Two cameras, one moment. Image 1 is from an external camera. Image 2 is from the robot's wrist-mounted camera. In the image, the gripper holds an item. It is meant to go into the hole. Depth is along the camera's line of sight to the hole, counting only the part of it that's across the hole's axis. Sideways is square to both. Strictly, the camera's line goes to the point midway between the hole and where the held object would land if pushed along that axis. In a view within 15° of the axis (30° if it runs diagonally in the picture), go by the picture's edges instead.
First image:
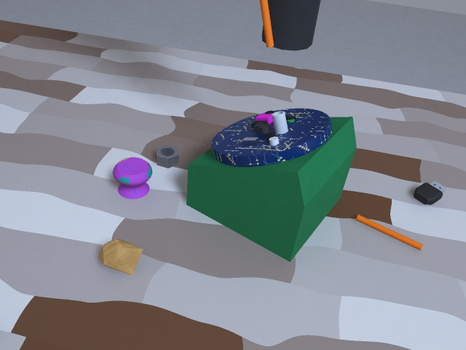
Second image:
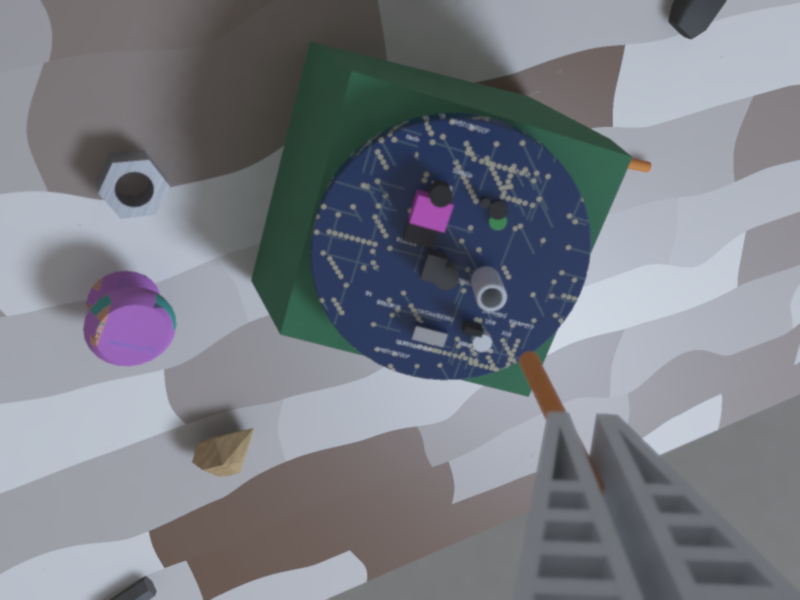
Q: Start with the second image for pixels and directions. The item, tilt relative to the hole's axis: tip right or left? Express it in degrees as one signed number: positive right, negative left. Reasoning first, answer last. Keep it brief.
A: Tip at x=528, y=360
20 mm back along its center line: x=549, y=403
If it were straight, that would be at x=545, y=403
The difference has a component of 4.4 px right
At about 4.44 px/mm, that's 4.4 / 4.44 = 1.0 mm
Its tail end leans asin(1.0 / 20) = 3° that way, so its tip points left
Answer: -3
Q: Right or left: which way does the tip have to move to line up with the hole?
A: left
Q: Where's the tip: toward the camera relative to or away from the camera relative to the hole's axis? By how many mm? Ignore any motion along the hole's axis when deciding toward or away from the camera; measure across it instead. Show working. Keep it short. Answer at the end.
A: The second image: tip at x=528, y=360, hole at x=491, y=298
The first image: tip at x=270, y=46, hole at x=278, y=113
Let g be the gap along the axis, d the offset away from the second image's camera, and s the offset to the right in the second image
s ≈ 3.8 mm
In the second image it looks 17.7 mm out along the axis: 0.44 g + 0.9 d - 0.02 s = 17.7
In the first image it looks 44.2 mm out along the axis: 0.95 g - 0.3 d + 0.03 s = 44.2
Solving: g = 45.6 mm, d = -2.5 mm
Answer: toward, 2.5 mm
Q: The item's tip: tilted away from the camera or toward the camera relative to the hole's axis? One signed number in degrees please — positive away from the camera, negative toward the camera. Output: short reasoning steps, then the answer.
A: If it were straight, the item would be seen about 31° from end-on
It's seen about 33° from end-on
Its tail end leans 33 - 31 = 2° away from the camera, so its tip points toward the camera
Answer: -2
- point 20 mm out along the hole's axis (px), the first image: x=272, y=85
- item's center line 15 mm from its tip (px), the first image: x=266, y=23
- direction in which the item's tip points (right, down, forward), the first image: [0.18, 0.89, 0.43]
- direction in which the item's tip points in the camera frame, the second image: [-0.08, -0.42, 0.91]
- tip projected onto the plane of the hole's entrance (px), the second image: x=500, y=287
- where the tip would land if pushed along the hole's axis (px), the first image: x=282, y=111
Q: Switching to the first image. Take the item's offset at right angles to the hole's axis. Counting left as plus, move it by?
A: 3.6 mm
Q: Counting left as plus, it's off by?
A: -3.6 mm
